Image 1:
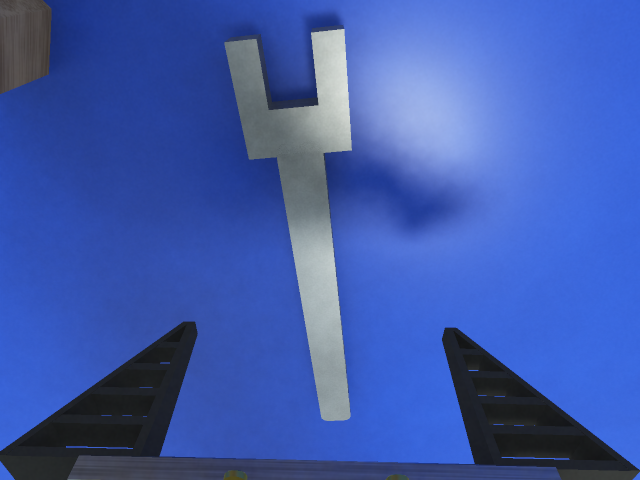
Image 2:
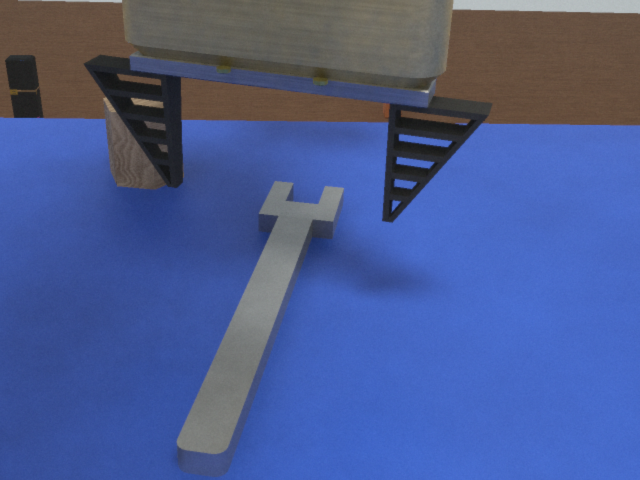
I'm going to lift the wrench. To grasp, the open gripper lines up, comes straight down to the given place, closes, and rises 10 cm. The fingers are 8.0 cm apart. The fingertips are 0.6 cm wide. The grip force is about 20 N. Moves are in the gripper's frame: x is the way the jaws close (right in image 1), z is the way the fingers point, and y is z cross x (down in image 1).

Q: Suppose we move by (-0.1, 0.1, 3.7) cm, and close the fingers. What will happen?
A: It's held firmly, and lifts cleanly.
